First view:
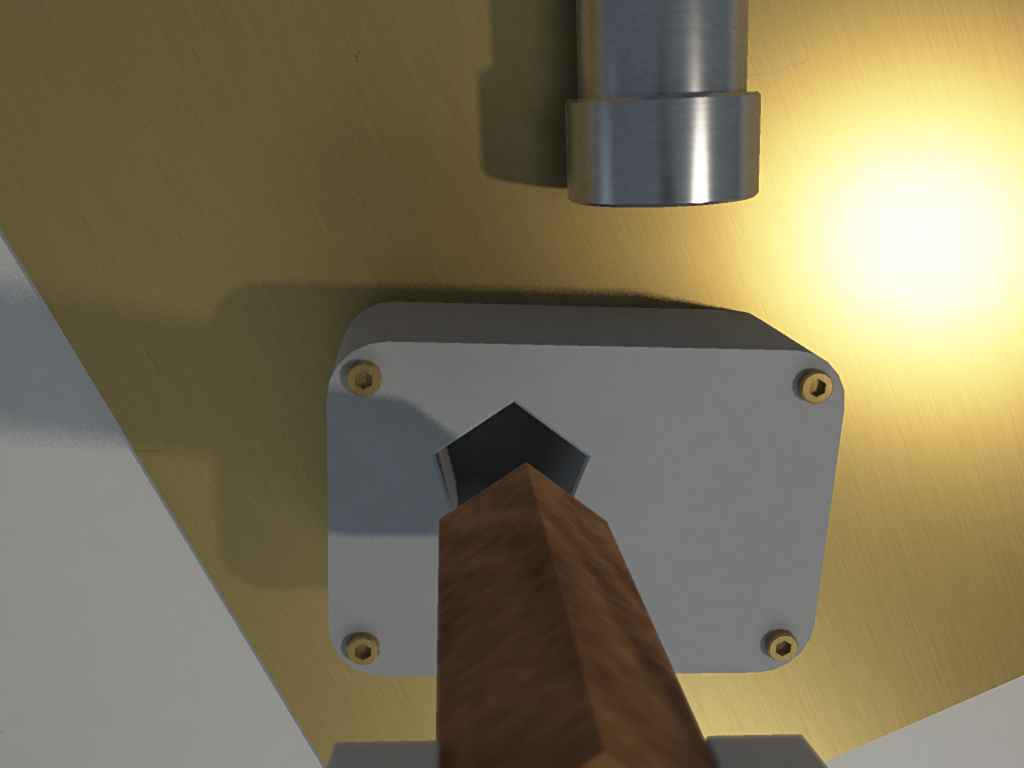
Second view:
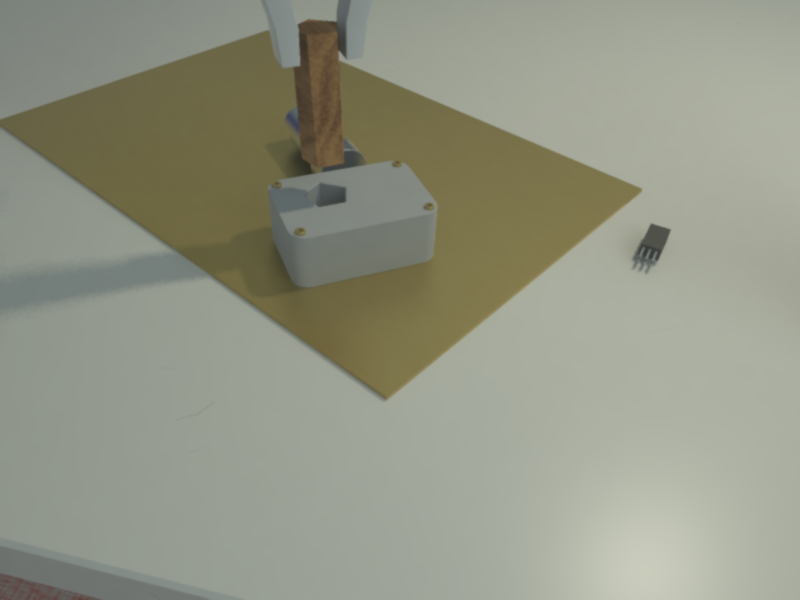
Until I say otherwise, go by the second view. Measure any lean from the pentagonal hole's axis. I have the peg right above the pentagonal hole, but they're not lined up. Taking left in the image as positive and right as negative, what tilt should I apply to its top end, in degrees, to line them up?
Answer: -2.0°
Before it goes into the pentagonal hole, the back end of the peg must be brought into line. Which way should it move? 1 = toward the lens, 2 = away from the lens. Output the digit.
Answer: 1
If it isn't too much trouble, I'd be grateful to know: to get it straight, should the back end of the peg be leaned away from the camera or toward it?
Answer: Toward
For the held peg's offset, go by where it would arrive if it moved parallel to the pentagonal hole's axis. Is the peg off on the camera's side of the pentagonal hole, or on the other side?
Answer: the camera's side
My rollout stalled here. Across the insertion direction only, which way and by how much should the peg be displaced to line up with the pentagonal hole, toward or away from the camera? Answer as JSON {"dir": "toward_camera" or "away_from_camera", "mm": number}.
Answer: {"dir": "away_from_camera", "mm": 1}
